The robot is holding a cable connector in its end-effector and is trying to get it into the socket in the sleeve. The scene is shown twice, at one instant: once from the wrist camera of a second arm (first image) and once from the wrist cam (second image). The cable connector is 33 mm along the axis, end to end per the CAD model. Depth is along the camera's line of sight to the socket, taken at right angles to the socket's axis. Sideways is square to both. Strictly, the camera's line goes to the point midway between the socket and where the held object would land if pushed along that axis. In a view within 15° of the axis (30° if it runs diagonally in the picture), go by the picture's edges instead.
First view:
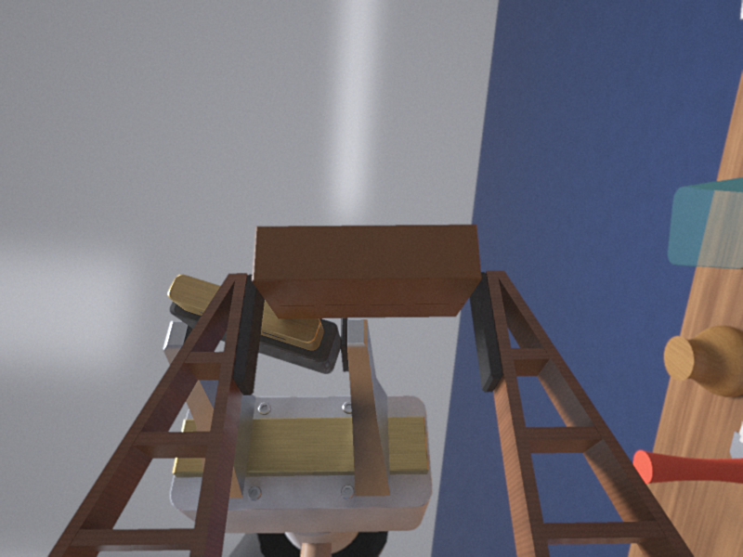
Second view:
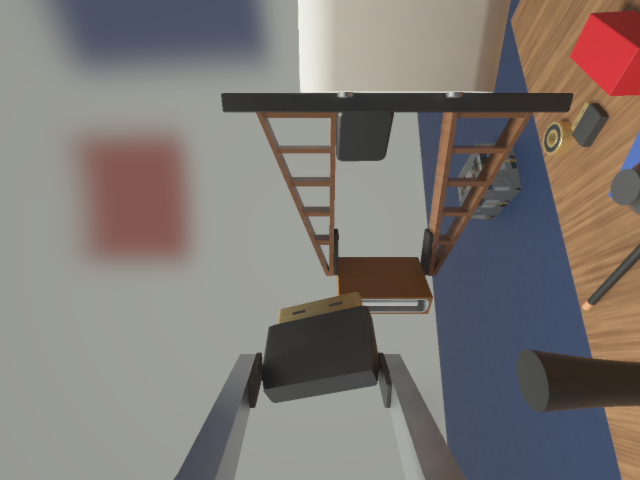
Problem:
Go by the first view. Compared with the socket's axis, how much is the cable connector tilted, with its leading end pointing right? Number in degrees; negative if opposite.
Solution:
0

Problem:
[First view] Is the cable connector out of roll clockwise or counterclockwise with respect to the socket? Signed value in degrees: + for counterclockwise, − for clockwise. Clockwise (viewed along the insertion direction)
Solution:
18

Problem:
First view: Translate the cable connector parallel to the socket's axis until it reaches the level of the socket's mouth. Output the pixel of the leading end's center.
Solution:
[241, 305]

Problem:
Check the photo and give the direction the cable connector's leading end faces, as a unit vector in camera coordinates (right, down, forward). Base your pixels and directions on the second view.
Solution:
[0.00, -0.59, 0.81]

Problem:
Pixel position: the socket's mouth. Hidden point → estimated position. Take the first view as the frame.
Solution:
[367, 295]

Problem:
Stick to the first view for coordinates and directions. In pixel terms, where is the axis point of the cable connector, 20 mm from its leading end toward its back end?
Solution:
[263, 329]

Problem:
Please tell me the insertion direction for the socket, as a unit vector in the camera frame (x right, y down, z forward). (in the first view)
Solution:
[0.01, -0.32, -0.95]

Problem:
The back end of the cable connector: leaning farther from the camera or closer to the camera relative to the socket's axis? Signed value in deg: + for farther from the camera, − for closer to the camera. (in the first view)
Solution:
0

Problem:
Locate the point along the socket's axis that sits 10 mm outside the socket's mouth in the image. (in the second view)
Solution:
[389, 326]

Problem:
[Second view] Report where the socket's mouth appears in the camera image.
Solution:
[384, 305]

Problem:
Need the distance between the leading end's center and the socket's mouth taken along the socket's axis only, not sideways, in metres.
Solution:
0.0015

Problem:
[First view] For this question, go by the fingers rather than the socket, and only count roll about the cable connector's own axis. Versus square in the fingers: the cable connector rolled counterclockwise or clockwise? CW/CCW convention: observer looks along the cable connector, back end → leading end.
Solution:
Counterclockwise

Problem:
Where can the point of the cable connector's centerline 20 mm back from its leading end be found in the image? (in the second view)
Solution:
[319, 350]

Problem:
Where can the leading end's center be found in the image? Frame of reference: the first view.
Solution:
[243, 307]

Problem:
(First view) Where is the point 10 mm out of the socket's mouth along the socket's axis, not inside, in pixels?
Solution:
[367, 308]

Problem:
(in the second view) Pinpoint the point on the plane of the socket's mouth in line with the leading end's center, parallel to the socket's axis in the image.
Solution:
[319, 302]

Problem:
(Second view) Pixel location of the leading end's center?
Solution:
[319, 305]

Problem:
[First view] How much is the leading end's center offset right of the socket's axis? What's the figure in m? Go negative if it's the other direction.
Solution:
-0.0236

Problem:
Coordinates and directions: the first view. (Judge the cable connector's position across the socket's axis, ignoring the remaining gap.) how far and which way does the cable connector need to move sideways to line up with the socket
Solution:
23.6 mm right

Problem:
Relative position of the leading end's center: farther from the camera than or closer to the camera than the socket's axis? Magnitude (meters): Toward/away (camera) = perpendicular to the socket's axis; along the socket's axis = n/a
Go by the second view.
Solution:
0.0050 m closer

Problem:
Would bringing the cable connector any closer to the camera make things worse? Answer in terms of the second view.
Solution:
Yes

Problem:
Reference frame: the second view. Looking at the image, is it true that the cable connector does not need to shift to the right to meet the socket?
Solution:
No

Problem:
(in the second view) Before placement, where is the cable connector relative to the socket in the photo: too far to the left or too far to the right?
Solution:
It's too far to the left.
